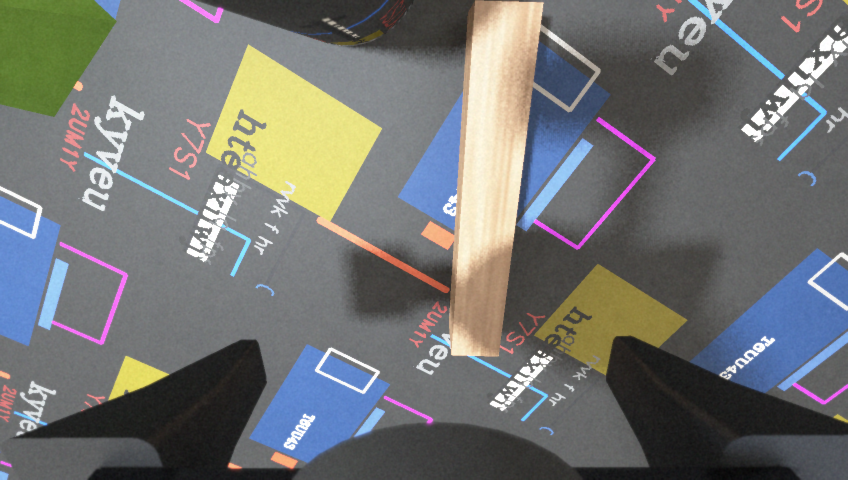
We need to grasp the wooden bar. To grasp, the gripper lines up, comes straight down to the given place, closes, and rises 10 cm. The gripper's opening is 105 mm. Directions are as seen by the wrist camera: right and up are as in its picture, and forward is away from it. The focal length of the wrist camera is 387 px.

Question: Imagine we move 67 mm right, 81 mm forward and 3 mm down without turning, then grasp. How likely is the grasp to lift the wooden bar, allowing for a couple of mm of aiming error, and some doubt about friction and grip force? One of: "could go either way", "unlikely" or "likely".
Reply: unlikely

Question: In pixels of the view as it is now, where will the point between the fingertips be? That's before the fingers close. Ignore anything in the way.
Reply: [560, 317]

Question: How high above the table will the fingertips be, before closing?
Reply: 15 mm

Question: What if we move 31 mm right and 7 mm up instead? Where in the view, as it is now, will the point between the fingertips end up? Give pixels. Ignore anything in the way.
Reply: [536, 335]

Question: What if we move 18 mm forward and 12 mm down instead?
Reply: [433, 377]

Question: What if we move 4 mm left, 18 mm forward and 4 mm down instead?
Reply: [421, 354]

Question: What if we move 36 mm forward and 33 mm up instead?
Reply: [431, 247]

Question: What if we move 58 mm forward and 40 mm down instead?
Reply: [430, 409]

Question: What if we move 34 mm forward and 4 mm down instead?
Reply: [432, 342]

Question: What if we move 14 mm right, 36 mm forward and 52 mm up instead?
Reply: [466, 201]
